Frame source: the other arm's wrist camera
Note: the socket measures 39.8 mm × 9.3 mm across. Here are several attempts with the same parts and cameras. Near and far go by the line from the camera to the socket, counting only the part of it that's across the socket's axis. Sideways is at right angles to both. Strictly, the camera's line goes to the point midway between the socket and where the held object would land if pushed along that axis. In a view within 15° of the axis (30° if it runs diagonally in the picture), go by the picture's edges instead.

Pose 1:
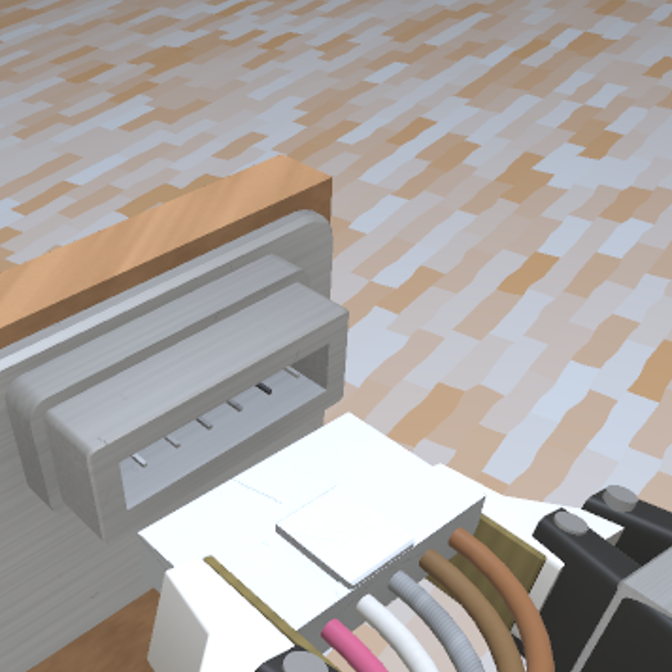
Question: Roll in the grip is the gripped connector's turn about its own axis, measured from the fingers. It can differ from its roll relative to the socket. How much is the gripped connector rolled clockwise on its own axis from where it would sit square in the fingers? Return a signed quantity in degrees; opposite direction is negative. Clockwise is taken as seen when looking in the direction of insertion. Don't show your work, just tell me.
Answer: -14
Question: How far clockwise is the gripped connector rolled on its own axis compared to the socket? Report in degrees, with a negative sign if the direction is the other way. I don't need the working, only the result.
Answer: 3
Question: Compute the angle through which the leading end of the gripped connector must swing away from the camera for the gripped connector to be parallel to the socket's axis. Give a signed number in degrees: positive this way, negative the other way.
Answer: 0
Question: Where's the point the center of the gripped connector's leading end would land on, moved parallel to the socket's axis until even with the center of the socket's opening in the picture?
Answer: (208,456)

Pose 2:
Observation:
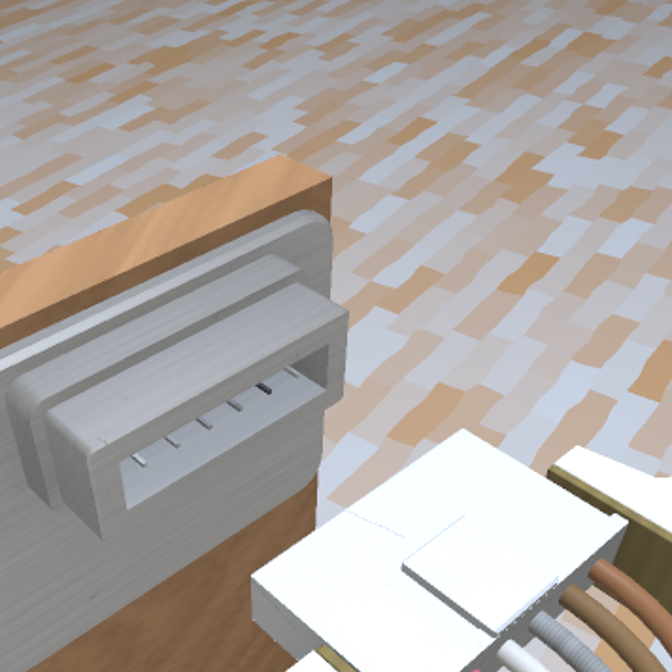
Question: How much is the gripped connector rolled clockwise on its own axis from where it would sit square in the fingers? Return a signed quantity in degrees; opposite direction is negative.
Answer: 0
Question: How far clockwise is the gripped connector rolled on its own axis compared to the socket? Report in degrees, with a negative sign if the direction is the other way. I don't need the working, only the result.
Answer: 0
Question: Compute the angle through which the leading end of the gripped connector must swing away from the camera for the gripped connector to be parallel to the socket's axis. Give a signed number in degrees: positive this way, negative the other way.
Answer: 0
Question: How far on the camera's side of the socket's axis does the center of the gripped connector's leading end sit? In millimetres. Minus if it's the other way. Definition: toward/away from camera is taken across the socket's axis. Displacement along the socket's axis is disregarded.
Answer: 0.0
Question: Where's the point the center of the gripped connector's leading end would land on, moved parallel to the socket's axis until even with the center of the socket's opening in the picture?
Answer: (232,423)

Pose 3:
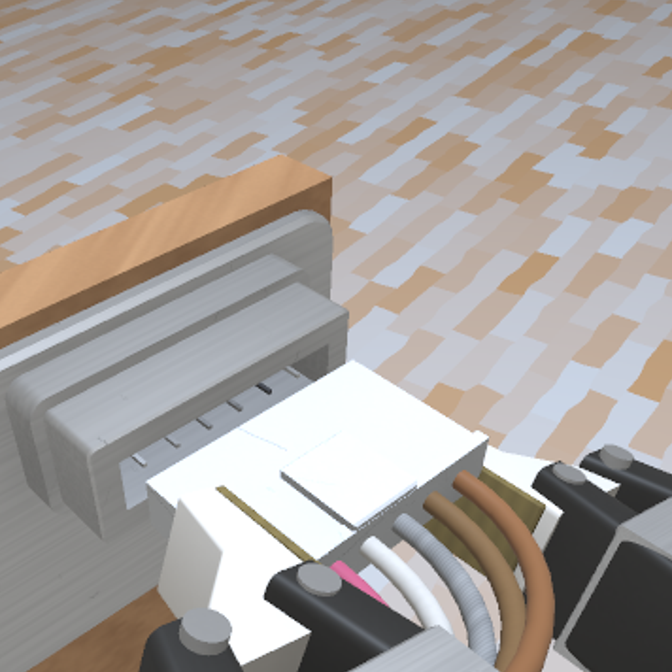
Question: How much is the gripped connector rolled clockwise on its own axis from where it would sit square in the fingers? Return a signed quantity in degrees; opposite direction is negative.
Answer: -20
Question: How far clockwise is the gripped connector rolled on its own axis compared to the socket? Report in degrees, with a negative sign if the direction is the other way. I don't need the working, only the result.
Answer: 0
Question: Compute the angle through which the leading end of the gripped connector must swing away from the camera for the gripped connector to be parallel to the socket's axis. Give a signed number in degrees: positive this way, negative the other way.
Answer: 0
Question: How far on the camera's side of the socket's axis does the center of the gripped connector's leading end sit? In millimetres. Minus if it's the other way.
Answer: 0.2
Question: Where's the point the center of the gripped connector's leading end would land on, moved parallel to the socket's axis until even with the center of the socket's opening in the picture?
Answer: (233,421)

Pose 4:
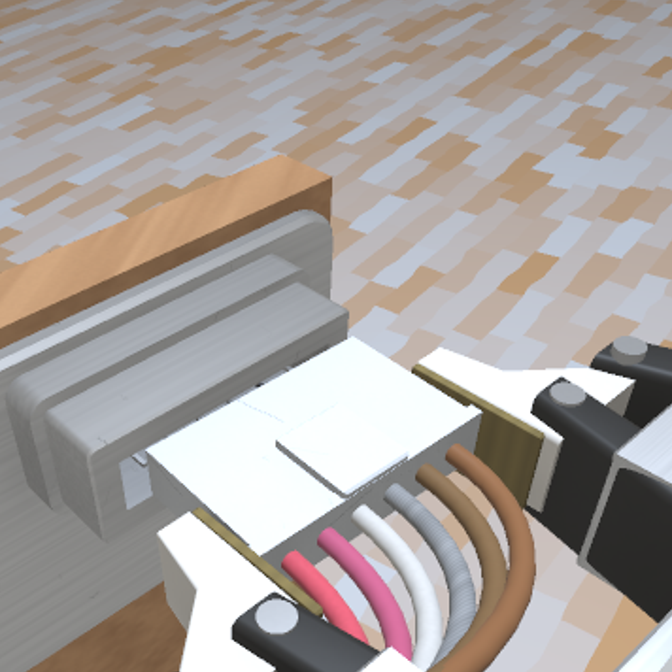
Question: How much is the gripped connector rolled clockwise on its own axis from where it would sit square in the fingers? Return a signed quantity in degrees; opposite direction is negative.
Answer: 0
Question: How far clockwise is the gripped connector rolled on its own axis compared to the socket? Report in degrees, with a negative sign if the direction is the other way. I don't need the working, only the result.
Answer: -1
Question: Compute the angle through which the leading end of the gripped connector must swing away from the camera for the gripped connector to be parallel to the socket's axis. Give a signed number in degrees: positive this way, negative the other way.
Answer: -1
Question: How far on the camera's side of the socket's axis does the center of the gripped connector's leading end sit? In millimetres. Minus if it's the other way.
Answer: -1.5
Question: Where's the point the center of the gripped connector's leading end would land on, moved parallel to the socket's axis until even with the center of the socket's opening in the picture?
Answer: (251,407)

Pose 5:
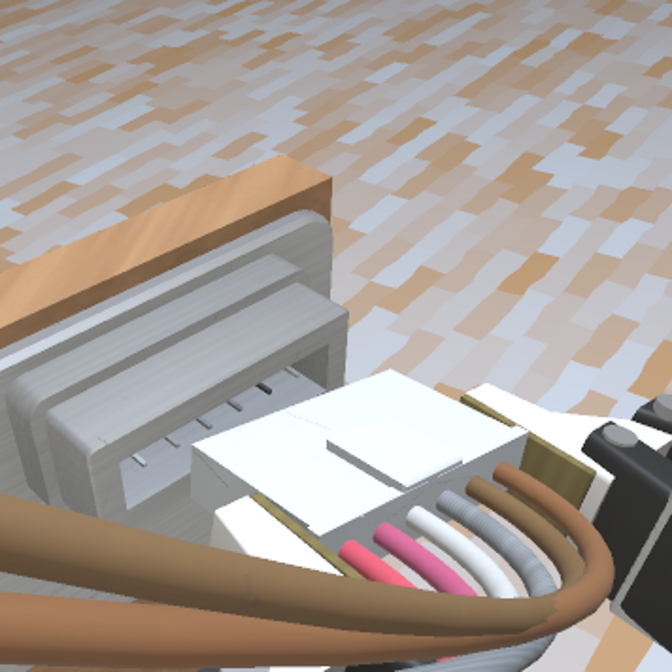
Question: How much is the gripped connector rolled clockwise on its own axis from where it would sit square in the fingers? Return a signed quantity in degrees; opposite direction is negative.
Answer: 0
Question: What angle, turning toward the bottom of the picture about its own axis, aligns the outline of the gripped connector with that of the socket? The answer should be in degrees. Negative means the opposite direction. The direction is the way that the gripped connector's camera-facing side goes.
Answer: 11
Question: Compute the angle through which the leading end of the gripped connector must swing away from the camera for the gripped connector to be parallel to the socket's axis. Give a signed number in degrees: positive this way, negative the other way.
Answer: -5
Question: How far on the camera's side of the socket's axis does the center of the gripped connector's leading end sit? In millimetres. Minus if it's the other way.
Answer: -3.5
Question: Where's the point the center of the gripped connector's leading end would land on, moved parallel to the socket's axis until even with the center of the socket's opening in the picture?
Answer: (262,405)

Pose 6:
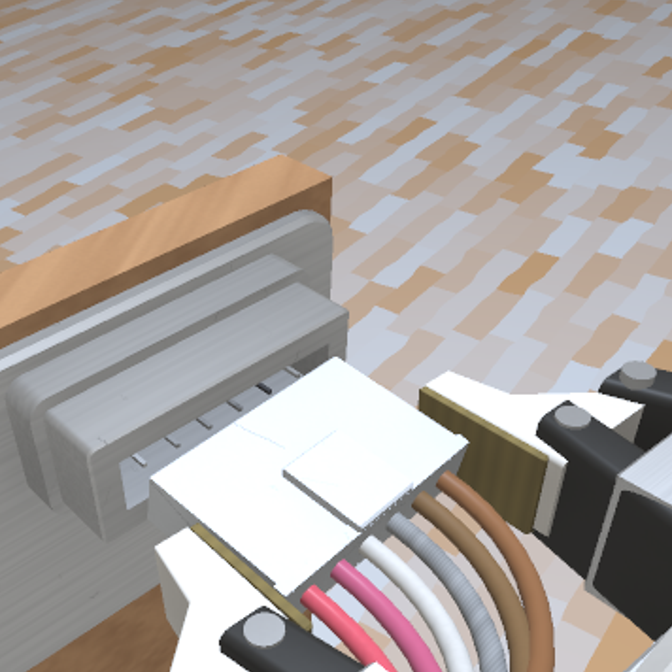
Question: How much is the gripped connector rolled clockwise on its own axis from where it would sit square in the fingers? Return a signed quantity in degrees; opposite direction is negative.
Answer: 4
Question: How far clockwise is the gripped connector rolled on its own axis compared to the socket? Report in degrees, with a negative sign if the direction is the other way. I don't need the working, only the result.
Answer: 3
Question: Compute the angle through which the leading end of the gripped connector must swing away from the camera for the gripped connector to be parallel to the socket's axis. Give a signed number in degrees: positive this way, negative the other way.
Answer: 10
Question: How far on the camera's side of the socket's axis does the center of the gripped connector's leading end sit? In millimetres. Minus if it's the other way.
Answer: -0.3
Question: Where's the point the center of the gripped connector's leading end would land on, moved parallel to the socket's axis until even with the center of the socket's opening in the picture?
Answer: (233,423)
